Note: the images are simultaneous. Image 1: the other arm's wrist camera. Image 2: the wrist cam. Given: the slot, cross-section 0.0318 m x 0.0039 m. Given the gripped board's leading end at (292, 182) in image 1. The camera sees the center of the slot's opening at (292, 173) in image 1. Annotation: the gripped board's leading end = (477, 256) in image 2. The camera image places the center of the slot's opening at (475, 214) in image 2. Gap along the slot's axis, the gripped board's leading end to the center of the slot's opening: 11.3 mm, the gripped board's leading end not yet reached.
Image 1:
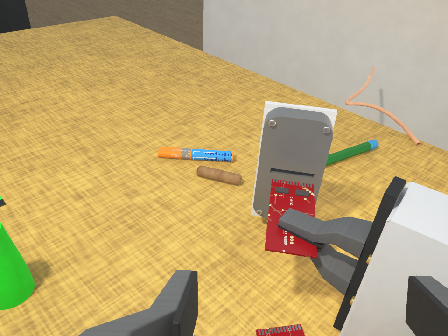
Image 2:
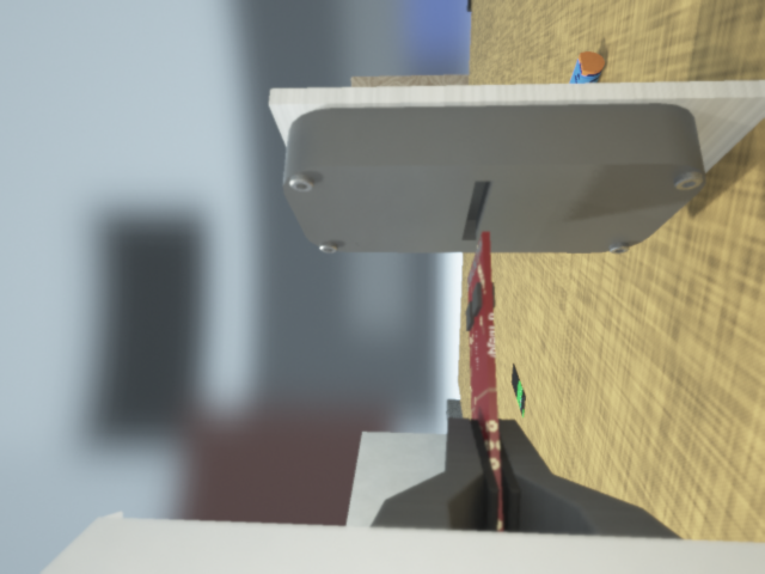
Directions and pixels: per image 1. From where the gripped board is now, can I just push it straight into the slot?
Yes. It's lined up and straight, so guide it straight in.
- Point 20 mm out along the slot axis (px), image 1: (291, 189)
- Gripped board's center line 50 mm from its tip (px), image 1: (291, 231)
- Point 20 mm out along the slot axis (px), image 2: (478, 293)
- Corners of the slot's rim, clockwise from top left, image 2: (475, 181), (493, 180), (476, 240), (461, 240)
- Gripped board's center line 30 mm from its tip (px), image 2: (481, 386)
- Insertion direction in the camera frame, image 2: [0.03, -0.95, 0.31]
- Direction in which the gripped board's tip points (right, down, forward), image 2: [0.03, -0.95, 0.31]
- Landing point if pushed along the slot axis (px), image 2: (475, 213)
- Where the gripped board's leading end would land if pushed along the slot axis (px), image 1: (292, 173)
